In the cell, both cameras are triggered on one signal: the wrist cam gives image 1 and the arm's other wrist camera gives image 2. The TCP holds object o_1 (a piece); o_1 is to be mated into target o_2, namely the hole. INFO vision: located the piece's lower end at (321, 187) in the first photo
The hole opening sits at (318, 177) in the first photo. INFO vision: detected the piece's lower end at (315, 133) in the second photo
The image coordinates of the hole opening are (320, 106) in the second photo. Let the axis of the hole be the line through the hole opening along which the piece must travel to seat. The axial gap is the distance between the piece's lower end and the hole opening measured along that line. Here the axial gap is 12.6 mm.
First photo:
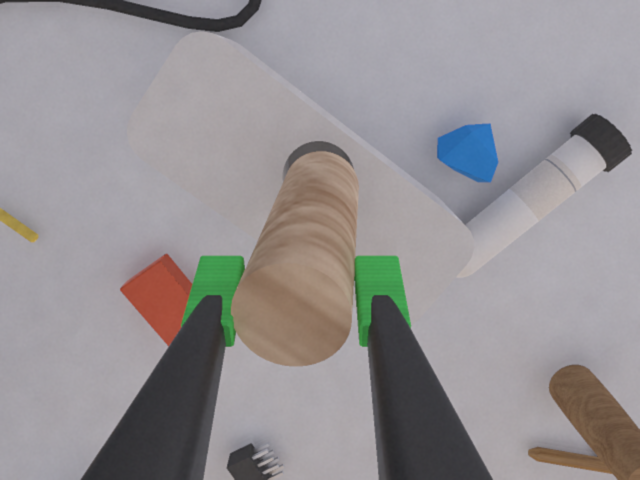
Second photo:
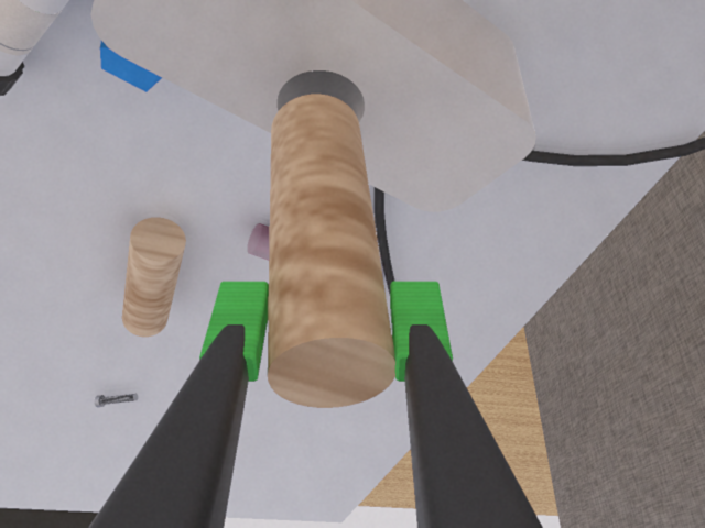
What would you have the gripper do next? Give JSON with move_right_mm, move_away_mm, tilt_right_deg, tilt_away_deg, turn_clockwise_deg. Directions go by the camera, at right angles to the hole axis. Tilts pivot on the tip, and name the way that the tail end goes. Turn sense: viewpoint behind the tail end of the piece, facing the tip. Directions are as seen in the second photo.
{"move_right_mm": 1.1, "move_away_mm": 1.1, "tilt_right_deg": -4, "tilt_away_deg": 8, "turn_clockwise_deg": 0}
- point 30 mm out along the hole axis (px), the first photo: (318, 195)
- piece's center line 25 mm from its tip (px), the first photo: (315, 215)
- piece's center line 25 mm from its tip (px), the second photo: (319, 190)
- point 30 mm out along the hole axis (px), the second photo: (317, 181)
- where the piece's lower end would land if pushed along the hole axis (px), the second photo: (317, 103)
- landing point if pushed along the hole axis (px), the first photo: (321, 180)
